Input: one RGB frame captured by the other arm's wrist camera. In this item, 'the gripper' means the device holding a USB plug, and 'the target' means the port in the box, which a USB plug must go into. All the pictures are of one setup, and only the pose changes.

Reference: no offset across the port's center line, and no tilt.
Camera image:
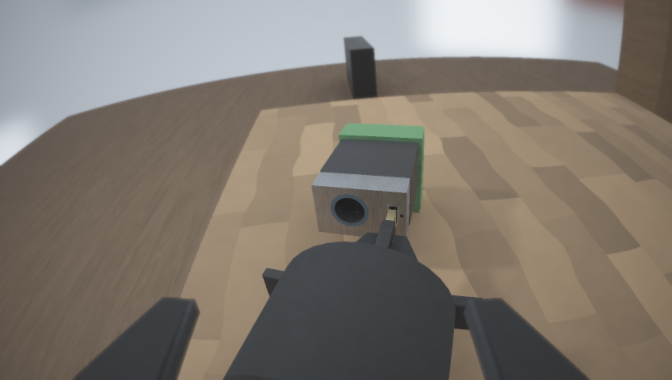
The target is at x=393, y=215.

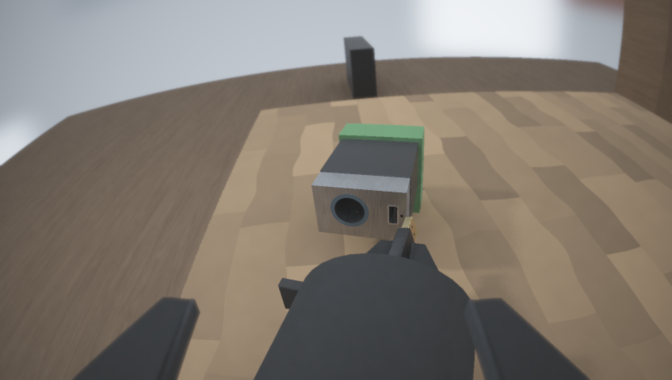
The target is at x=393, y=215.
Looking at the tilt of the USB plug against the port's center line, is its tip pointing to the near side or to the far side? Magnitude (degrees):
1 deg to the near side

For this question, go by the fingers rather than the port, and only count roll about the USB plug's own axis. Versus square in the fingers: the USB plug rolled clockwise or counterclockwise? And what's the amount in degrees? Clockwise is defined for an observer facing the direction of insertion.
16 deg counterclockwise

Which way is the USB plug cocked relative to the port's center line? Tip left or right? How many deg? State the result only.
5 deg right
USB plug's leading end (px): x=411, y=224
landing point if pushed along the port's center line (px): x=412, y=219

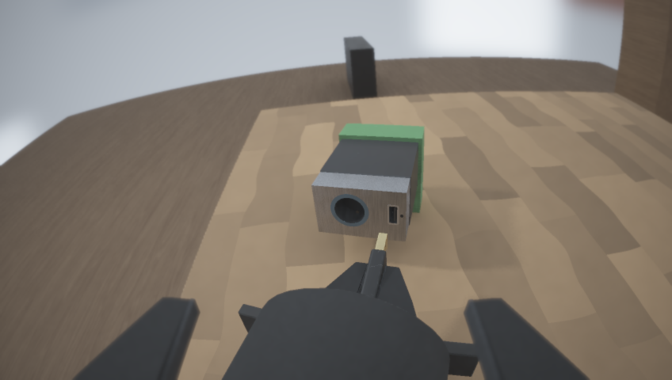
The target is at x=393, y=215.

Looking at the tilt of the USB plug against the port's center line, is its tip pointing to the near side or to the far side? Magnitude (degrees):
10 deg to the near side

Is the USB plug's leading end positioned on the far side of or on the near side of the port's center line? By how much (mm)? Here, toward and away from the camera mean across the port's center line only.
2.7 mm to the near side

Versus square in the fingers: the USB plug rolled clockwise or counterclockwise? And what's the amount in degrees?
1 deg clockwise

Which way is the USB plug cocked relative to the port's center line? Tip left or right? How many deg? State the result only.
3 deg left
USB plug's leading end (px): x=383, y=240
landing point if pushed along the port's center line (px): x=391, y=210

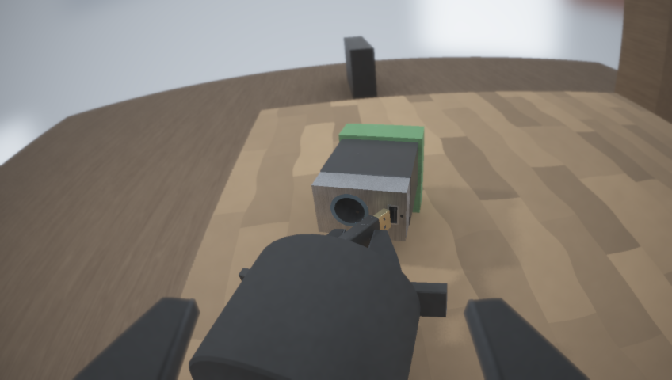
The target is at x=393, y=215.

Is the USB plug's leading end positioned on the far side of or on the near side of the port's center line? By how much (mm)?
0.8 mm to the far side

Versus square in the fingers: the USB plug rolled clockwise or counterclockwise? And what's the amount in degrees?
1 deg clockwise

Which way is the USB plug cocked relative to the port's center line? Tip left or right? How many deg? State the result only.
25 deg right
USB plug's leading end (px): x=387, y=217
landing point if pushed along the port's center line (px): x=388, y=214

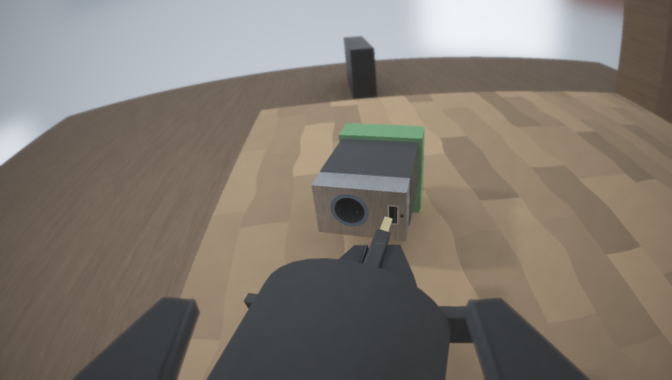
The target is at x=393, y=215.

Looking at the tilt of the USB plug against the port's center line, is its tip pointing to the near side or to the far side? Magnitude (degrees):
3 deg to the near side

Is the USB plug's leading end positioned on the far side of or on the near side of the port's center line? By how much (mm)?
6.2 mm to the near side

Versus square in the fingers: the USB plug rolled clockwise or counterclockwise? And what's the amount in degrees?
21 deg clockwise

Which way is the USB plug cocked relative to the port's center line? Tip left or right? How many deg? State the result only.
2 deg right
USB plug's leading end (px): x=386, y=225
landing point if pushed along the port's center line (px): x=392, y=206

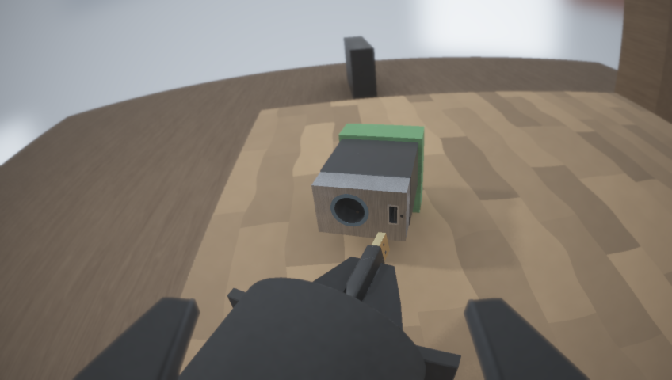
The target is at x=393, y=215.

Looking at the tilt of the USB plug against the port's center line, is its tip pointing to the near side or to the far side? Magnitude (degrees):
2 deg to the near side

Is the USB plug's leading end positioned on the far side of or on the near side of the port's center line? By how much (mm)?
3.2 mm to the near side

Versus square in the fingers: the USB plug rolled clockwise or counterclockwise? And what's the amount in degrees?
10 deg counterclockwise

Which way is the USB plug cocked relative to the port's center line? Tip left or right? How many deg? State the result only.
7 deg right
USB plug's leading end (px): x=384, y=241
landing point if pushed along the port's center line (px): x=392, y=210

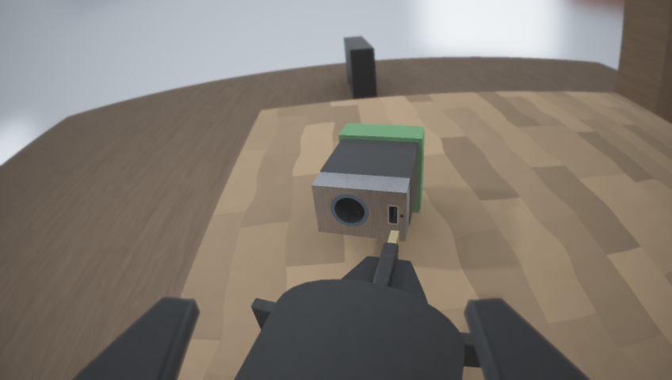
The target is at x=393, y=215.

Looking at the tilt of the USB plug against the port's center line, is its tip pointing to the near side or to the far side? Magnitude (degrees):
2 deg to the far side

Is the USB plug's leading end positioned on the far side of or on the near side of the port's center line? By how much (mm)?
2.0 mm to the near side

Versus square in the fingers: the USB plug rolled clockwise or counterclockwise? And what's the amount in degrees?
0 deg

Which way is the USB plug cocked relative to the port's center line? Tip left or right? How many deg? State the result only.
0 deg
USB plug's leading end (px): x=394, y=239
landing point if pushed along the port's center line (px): x=401, y=214
